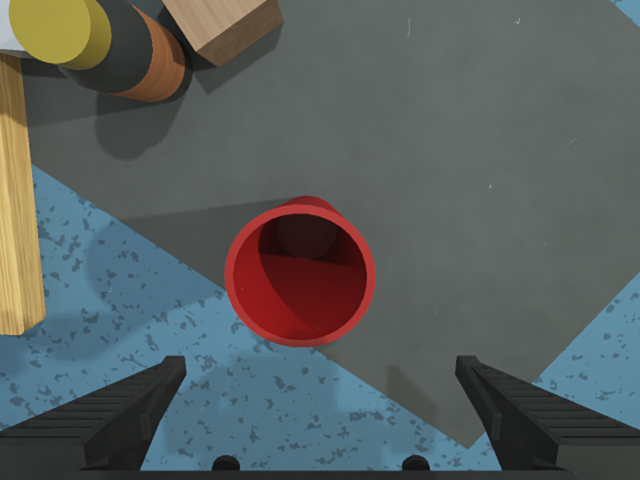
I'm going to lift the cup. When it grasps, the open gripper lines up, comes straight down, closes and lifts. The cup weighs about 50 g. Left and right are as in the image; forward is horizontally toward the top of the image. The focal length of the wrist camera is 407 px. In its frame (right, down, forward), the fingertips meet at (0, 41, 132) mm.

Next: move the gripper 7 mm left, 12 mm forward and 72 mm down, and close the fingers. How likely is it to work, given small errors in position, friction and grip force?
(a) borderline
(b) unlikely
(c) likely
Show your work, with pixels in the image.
Open fingertips: (217, 263) and (395, 263)
Their height above the table: 61 mm
Way in: clear.
The fingers overlap it by 32 mm from their tips.
Width at the pads: 60 mm
Once gripped, the pads press on it about 5° from head-on.
Weight: about 50 g
Center of mass: (304, 248), 4 mm horizontally from the middle of where it's gripped
The pads can hold that.
Answer: c

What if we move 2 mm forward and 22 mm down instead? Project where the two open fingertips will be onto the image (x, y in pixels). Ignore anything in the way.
(204, 329) and (436, 329)

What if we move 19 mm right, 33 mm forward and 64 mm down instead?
(266, 224) and (456, 224)

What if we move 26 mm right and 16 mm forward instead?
(265, 320) and (542, 319)

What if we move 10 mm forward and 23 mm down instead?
(203, 307) and (437, 307)

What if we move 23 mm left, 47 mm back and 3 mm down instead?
(135, 477) and (377, 477)
